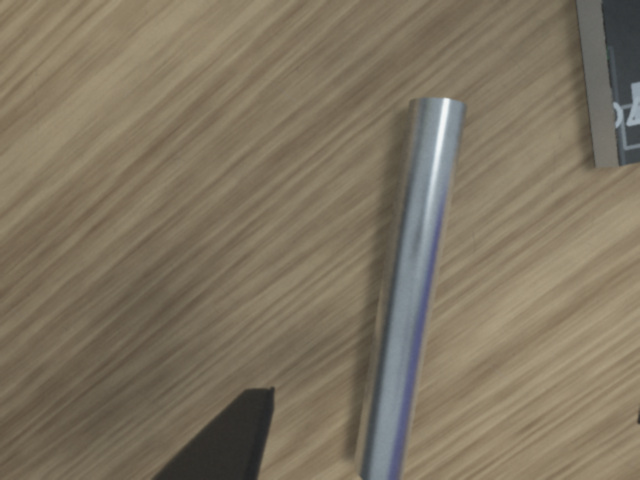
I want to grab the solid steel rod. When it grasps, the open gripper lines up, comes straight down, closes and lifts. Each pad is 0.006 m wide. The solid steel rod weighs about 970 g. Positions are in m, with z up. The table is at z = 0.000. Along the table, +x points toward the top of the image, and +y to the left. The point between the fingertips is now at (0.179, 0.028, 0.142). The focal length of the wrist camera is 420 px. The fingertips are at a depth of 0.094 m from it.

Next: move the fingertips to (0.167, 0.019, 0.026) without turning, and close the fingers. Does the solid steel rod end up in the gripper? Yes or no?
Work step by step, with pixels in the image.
Open fingertips: (322, 301) and (484, 306)
Their height above the table: 0.026 m
Way in: clear.
The fingers overlap it by 0.002 m from their tips.
They meet a corner or a slope.
That's too steep for friction to hold.
Answer: No

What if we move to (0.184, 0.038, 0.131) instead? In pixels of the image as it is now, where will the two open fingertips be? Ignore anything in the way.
(241, 356) and (570, 367)

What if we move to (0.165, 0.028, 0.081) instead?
(296, 349) and (514, 356)

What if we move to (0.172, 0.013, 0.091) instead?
(338, 342) and (574, 350)

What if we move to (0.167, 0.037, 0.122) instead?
(255, 402) and (550, 413)
